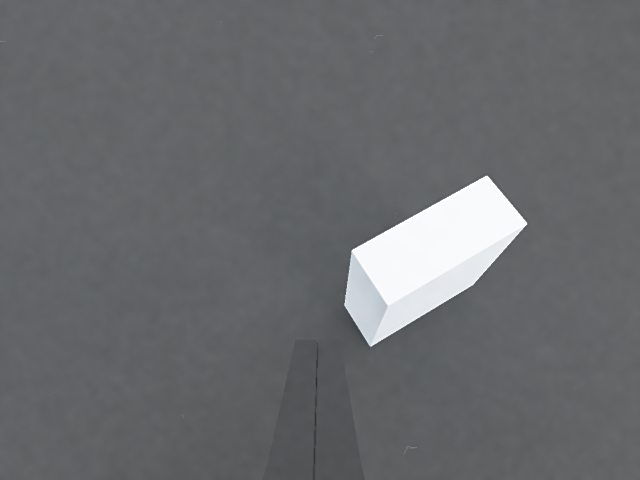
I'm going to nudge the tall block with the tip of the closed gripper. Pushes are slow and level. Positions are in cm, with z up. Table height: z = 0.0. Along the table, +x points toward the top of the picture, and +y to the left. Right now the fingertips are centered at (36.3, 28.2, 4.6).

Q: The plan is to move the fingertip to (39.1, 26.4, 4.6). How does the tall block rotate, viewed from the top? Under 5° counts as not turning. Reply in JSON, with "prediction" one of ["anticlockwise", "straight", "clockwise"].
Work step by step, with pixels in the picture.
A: The push goes from (317, 353) to (372, 268).
In the picture, it goes mostly up.
The center of mass is at (422, 270). Projected to the push's height, it's at (430, 254).
The push's line passes left of the center of mass.
Pushing up, left of the center of mass, turns it clockwise.
Answer: {"prediction": "clockwise"}

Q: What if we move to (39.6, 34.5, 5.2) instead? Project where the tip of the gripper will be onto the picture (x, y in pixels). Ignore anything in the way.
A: (124, 247)

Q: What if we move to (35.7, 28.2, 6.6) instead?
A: (316, 360)
